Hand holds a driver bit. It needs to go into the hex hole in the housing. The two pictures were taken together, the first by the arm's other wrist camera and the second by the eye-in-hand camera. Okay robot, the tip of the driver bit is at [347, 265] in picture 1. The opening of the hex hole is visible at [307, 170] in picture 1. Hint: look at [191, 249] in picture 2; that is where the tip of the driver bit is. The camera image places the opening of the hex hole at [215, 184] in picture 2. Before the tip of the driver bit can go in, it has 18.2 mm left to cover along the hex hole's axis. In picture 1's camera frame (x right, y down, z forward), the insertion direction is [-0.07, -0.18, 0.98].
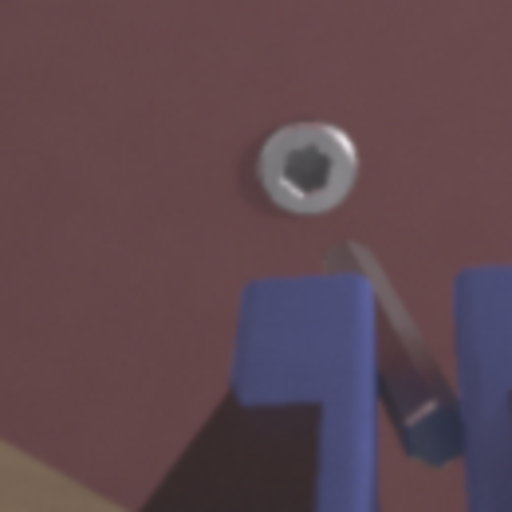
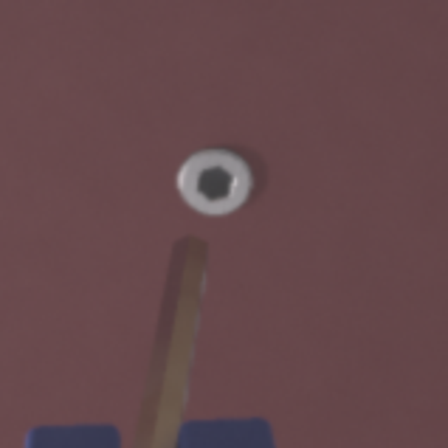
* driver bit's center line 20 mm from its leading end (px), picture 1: [387, 341]
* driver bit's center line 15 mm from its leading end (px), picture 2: [174, 344]
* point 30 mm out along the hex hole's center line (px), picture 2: [216, 317]
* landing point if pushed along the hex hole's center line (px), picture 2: [193, 175]
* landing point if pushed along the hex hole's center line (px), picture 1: [337, 181]
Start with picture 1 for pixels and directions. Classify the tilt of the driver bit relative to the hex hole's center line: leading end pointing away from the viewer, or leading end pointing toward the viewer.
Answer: away
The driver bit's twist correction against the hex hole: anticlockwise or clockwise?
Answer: The twist correction is clockwise.
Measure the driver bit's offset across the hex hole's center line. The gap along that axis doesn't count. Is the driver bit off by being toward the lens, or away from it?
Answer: Away from the lens, 1.2 mm.
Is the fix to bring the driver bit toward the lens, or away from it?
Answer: Toward the lens, 1.2 mm.
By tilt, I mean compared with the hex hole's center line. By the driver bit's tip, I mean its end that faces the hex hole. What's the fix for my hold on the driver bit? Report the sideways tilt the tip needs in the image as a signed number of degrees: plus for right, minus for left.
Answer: 5°
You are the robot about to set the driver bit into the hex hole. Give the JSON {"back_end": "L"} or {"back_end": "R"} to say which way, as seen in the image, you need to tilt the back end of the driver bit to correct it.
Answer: {"back_end": "L"}
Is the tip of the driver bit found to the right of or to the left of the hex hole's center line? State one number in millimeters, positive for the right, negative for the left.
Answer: 2.4
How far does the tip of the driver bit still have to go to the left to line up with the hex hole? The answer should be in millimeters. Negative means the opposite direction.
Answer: 2.4
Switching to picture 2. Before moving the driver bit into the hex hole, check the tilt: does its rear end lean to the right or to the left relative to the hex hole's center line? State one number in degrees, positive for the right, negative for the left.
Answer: -5
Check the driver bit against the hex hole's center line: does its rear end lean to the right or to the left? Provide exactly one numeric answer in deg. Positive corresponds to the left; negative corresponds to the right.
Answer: 5
